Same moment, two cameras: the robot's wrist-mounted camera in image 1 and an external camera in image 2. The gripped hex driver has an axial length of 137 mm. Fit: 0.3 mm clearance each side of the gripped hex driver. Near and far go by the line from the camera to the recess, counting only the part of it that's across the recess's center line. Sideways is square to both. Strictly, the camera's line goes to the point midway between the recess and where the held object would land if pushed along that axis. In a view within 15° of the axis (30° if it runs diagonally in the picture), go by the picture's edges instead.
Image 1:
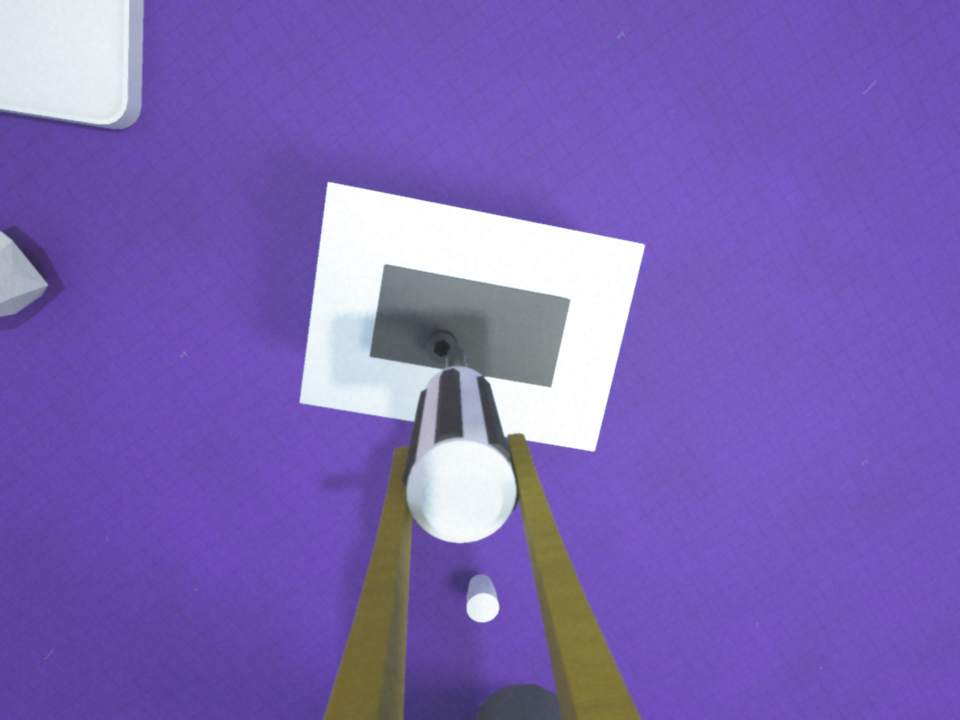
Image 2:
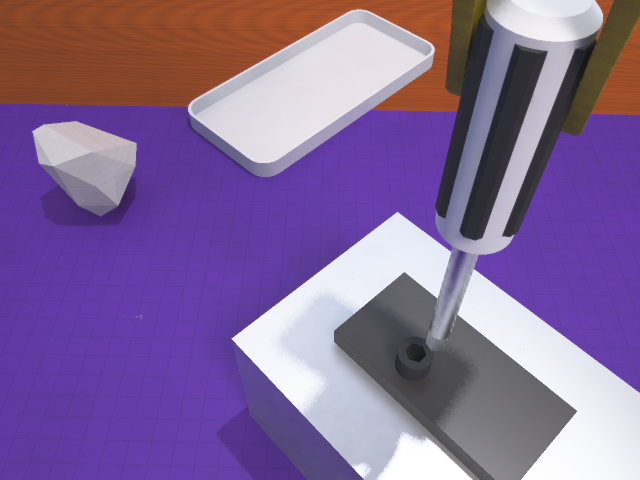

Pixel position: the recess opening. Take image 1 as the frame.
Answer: [442, 348]

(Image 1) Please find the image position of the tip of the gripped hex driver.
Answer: [455, 354]

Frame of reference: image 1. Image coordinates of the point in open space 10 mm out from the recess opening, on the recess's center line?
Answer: [441, 352]

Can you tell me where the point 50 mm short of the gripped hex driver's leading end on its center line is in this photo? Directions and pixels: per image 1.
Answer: [457, 383]

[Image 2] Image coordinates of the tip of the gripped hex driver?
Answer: [435, 343]

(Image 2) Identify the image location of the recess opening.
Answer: [415, 352]

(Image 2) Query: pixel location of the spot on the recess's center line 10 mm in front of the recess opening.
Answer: [419, 340]

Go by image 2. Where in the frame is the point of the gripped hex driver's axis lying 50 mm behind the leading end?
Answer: [461, 264]

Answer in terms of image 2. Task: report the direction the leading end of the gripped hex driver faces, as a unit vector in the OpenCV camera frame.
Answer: [0.00, 0.62, 0.78]

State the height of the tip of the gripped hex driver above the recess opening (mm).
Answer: 14.3 mm

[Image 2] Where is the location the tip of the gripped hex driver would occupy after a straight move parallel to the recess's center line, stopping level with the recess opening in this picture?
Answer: [430, 360]

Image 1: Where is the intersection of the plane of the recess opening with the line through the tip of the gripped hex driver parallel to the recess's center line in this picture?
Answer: [455, 347]

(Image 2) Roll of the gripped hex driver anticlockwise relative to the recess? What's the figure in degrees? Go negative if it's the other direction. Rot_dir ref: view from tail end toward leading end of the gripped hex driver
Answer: 16.6

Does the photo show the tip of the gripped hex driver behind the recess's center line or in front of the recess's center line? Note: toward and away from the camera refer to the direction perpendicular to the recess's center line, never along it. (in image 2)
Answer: In front

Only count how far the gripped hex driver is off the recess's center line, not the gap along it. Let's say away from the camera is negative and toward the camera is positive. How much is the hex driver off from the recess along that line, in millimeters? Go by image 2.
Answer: +1.4 mm

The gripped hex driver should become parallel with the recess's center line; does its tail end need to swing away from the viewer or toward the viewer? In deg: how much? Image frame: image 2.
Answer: 0.0 deg

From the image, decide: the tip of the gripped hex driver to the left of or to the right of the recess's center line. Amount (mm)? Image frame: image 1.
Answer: Right, 6.3 mm

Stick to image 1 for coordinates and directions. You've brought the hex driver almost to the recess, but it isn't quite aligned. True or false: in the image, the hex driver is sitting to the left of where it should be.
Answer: False
